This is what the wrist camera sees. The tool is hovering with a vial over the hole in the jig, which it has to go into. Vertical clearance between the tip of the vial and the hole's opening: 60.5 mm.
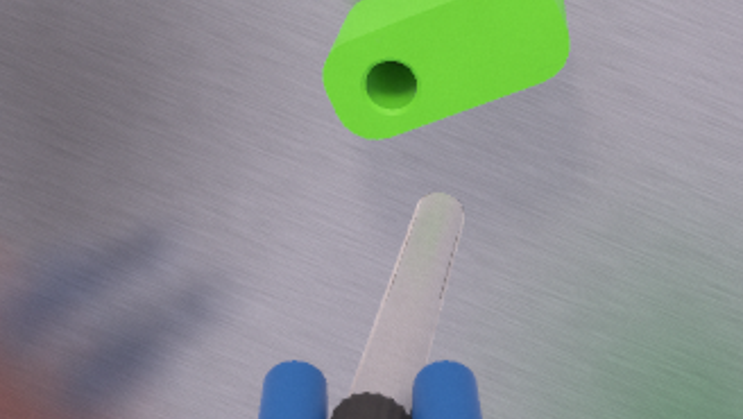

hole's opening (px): [390, 86]
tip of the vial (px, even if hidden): [440, 213]
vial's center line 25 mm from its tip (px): [421, 274]
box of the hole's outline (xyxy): [364, 62, 416, 111]
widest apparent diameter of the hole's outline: 52 px
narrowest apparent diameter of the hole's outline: 48 px
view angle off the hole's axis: 22°
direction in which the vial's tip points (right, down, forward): [0.20, -0.31, 0.93]
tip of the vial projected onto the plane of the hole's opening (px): [455, 104]
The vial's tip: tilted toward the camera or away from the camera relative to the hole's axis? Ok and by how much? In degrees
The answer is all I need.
1° toward
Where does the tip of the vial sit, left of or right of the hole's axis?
right
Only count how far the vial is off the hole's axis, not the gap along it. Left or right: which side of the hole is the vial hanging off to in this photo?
right
